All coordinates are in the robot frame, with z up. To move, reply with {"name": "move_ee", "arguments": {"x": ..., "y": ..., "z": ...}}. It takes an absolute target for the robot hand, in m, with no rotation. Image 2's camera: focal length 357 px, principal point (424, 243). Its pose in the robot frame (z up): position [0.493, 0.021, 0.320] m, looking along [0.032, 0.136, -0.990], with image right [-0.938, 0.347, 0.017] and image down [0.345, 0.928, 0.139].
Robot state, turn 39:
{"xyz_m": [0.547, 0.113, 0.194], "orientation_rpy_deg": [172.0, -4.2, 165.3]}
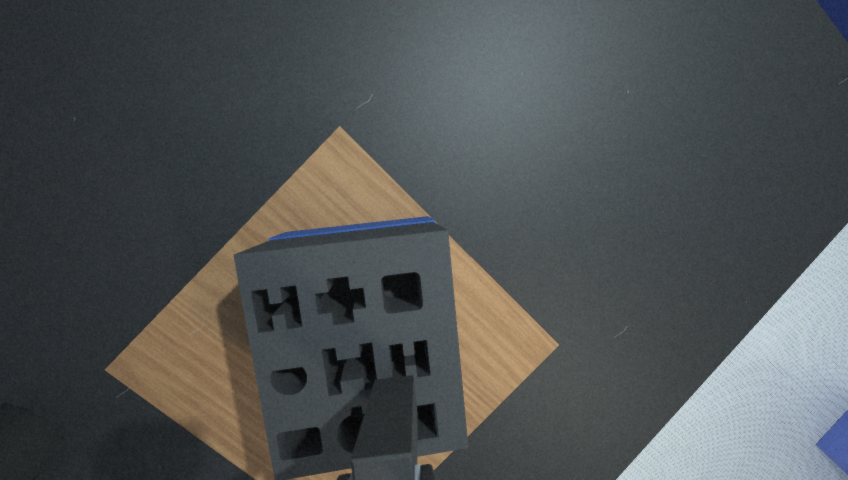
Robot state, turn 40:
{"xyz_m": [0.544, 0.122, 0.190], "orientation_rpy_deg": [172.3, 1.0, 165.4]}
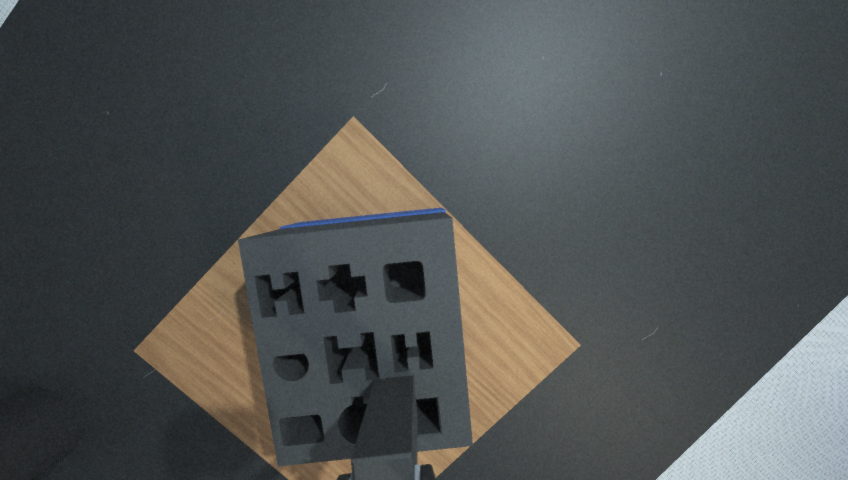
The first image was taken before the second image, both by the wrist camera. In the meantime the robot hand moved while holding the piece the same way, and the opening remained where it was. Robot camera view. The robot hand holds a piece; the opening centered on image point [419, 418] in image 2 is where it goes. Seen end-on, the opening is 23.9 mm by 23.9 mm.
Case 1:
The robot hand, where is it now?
[0.544, 0.122, 0.190]

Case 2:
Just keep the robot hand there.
{"name": "move_ee", "arguments": {"x": 0.544, "y": 0.122, "z": 0.190}}

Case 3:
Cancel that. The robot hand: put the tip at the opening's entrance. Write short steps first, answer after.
Now at [0.544, 0.122, 0.190]
Move by [-0.007, 0.021, -0.003]
x: 0.544 - 0.007 = 0.537
y: 0.122 + 0.021 = 0.143
z: 0.190 - 0.003 = 0.187
Answer: {"name": "move_ee", "arguments": {"x": 0.537, "y": 0.143, "z": 0.187}}

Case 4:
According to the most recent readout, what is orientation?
[172.3, 1.0, 165.4]
